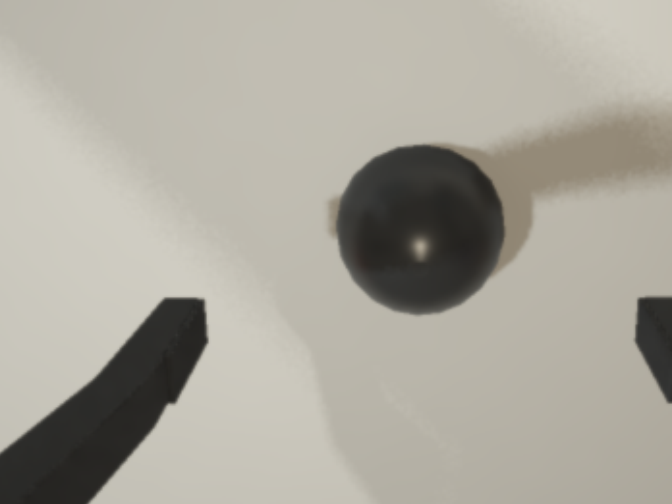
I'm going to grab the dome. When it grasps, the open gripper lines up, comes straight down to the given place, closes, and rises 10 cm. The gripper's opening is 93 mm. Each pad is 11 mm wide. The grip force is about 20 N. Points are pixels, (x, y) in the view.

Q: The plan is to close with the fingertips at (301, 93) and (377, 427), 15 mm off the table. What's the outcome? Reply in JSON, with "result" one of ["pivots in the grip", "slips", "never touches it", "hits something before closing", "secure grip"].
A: {"result": "slips"}
